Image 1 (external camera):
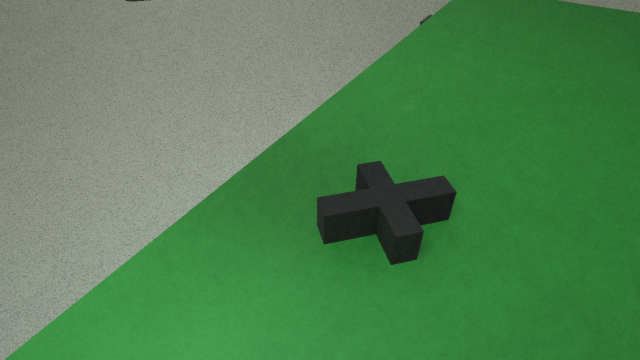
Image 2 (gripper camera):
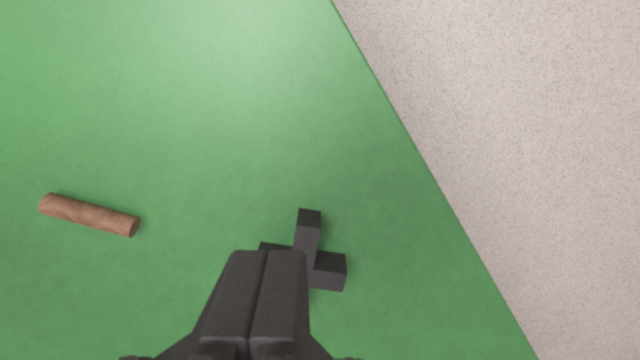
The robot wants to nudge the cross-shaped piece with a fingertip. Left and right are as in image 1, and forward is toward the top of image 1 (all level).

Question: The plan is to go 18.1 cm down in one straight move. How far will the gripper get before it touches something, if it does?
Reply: All the way
